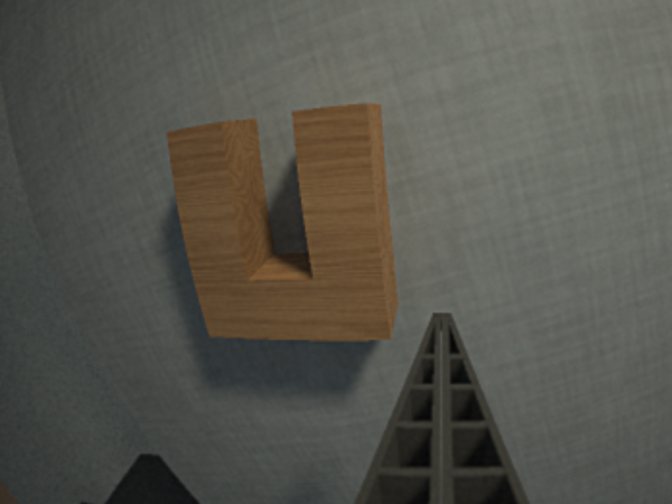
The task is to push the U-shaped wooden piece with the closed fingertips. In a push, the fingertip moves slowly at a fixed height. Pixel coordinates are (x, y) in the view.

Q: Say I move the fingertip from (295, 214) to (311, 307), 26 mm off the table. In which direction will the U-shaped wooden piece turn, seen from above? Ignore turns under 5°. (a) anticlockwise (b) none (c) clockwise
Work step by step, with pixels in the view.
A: In the view, it goes mostly down.
The center of mass is at (287, 235). Projected to the push's height, it's at (279, 241).
The push's line passes right of the center of mass.
Pushing down, right of the center of mass, turns it clockwise.
Answer: c
